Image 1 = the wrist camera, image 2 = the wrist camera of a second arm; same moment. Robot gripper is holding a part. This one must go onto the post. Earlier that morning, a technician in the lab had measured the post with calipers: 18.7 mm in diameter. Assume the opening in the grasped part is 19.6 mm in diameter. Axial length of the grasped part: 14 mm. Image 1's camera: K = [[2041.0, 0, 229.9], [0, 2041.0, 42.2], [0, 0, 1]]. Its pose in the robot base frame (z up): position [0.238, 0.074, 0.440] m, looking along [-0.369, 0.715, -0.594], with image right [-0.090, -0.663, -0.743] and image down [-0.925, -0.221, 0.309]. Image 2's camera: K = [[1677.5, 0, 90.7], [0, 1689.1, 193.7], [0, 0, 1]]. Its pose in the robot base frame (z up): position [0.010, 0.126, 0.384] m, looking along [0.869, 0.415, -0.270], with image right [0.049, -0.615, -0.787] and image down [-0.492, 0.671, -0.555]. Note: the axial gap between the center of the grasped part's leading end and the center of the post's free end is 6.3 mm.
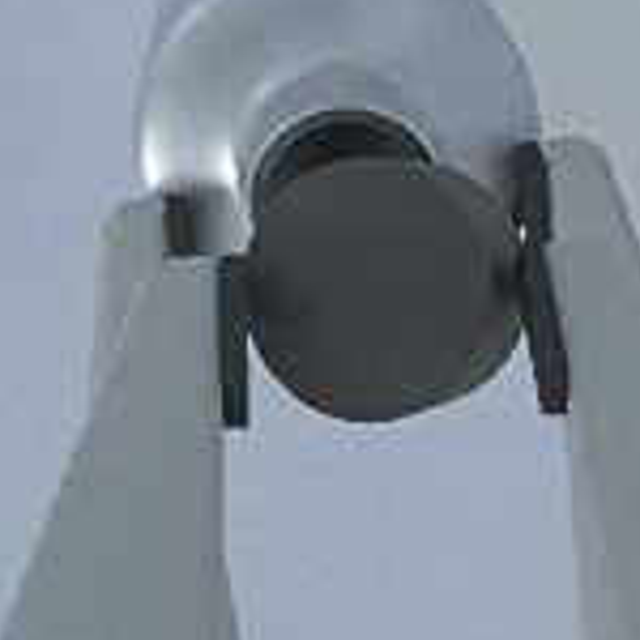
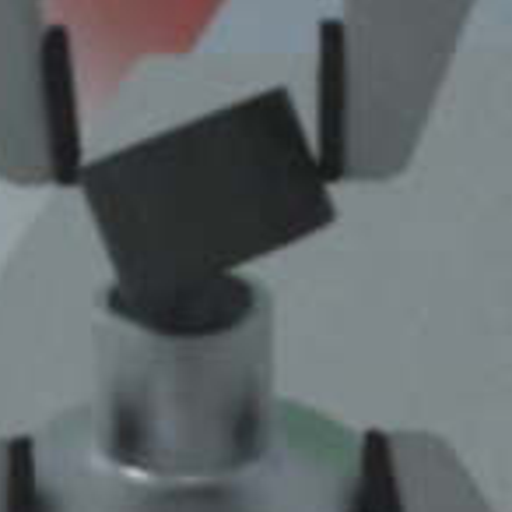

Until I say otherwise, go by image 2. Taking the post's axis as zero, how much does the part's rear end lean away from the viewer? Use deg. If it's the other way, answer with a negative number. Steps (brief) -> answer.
If it were straight, the part would be seen about 68° from end-on
It's seen about 86° from end-on
Its rear end leans 86 - 68 = 18° away from the viewer, so its leading end points toward the viewer
Answer: 18
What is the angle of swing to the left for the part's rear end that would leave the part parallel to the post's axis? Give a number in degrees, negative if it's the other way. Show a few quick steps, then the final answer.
Leading end at (231, 260)
10 mm back along its center line: (193, 163)
If it were straight, that would be at (229, 161)
The difference has a component of 35.9 px to the left
At about 10.45 px/mm, that's 35.9 / 10.45 = 3.4 mm
Its rear end leans asin(3.4 / 10) = 20° that way, so its leading end points to the right
Answer: -20
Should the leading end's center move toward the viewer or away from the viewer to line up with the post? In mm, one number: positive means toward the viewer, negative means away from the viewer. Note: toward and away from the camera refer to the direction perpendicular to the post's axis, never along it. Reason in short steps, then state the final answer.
Image 2: leading end at (231, 260), post at (180, 296)
Image 1: leading end at (412, 283), post at (345, 202)
Let g be the gap along the axis, d the offset away from image 2's camera, and s the offset to the right in image 2
s ≈ 5.1 mm
In image 2 it looks 3.4 mm out along the axis: 0.92 g + 0.39 d - 0.01 s = 3.4
In image 1 it looks 8.1 mm out along the axis: 0.28 g - 0.96 d + 0.08 s = 8.1
Solving: g = 6.4 mm, d = -6.2 mm
Answer: -6.2
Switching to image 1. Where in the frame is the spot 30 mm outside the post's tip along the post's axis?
(364, 309)
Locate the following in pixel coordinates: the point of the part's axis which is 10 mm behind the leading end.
(377, 288)
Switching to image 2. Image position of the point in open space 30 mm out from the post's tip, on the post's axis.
(171, 6)
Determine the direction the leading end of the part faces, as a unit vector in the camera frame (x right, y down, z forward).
[0.37, 0.93, 0.00]
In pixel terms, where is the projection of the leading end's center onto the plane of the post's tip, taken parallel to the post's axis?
(233, 320)
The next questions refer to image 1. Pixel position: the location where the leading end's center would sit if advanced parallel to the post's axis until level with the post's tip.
(406, 261)
